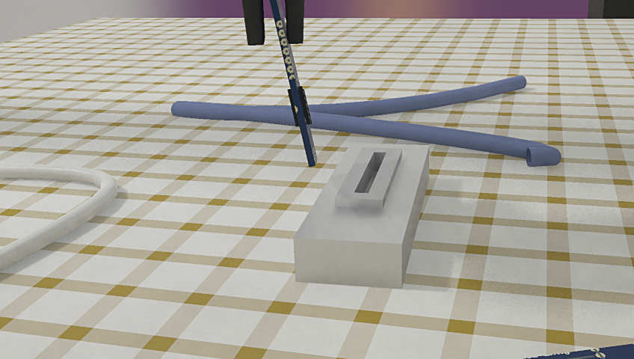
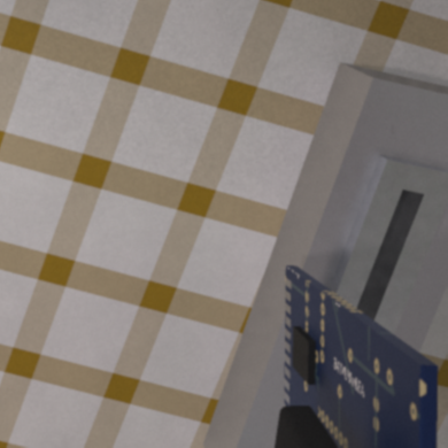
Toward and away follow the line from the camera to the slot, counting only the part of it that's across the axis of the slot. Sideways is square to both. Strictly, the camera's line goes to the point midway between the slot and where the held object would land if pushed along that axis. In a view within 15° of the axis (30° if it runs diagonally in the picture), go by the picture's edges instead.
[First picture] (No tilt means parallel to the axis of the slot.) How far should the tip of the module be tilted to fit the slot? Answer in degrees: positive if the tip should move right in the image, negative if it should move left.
-12°

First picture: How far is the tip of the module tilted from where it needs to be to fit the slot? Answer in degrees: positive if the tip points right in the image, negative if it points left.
+12°

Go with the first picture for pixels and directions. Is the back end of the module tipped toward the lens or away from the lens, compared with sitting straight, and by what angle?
Away from the lens, 15°

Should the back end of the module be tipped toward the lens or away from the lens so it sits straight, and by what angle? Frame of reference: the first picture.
Toward the lens, 15°

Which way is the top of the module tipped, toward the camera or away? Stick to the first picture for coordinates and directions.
away

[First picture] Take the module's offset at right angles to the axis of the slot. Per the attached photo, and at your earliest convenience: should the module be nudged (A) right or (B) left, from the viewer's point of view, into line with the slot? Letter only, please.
A

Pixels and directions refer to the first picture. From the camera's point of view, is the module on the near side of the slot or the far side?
The near side.
